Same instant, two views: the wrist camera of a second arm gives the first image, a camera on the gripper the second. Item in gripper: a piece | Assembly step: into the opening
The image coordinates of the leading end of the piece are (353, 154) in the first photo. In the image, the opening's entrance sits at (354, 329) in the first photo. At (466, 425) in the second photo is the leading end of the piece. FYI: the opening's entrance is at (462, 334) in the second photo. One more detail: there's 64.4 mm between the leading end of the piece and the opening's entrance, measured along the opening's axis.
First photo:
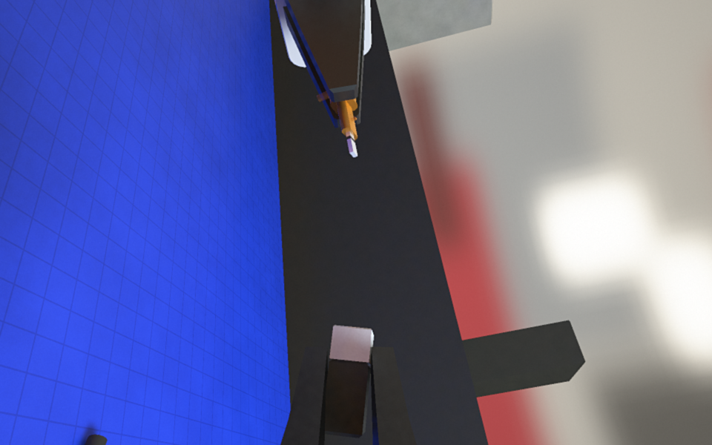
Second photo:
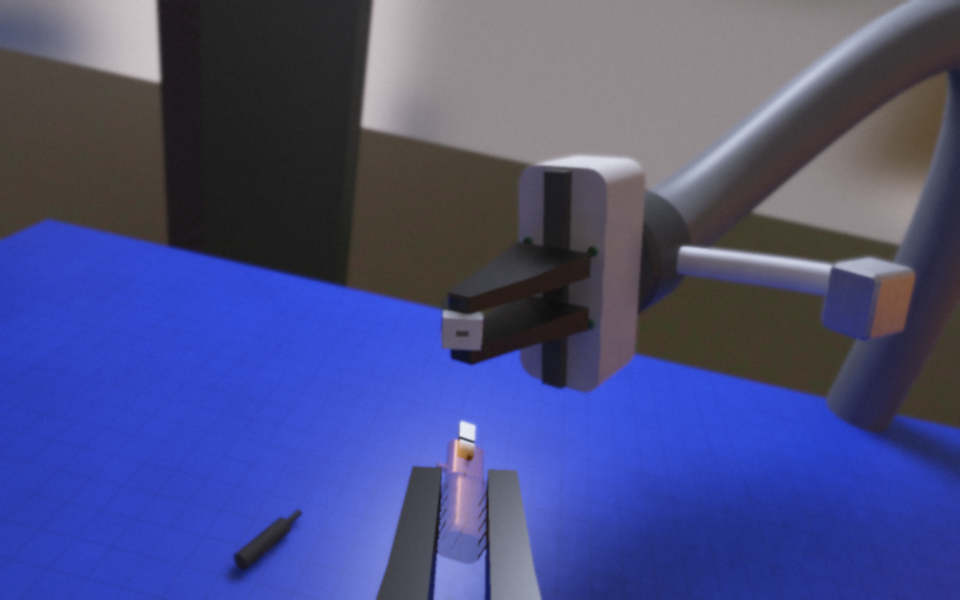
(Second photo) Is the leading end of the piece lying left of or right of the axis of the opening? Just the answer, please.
left
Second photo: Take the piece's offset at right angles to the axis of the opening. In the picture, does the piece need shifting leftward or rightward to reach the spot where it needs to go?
It needs shifting rightward.
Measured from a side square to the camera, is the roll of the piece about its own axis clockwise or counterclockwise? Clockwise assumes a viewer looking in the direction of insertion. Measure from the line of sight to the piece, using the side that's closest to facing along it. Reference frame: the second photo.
clockwise
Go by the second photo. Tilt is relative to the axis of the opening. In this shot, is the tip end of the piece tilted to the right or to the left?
It's tilted to the right.
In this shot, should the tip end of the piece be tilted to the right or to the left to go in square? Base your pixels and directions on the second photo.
It should be tilted to the left.
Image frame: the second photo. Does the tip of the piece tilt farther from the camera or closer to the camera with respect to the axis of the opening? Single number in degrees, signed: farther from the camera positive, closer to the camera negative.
-15.0
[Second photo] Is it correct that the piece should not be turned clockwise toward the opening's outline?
Yes
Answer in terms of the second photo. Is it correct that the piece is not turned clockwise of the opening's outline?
No
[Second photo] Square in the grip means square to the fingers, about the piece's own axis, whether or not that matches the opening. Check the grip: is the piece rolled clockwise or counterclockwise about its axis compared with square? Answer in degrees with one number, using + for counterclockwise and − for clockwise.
-20.2
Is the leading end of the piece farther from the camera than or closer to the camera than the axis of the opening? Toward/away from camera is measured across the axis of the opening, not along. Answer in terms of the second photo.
farther
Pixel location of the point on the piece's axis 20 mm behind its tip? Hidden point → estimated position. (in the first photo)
(345, 111)
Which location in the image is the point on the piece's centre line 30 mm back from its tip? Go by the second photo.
(463, 511)
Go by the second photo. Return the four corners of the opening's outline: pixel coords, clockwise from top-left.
(456, 330), (468, 331), (468, 337), (455, 336)
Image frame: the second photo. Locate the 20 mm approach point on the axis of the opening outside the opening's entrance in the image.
(464, 350)
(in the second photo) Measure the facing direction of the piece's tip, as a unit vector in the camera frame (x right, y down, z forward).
[0.01, -0.47, 0.88]
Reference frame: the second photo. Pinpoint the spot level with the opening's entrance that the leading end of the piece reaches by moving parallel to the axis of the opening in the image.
(458, 352)
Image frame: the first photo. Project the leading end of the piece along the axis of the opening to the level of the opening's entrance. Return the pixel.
(332, 328)
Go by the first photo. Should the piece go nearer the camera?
Yes
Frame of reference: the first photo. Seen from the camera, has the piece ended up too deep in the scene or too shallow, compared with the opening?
Too deep
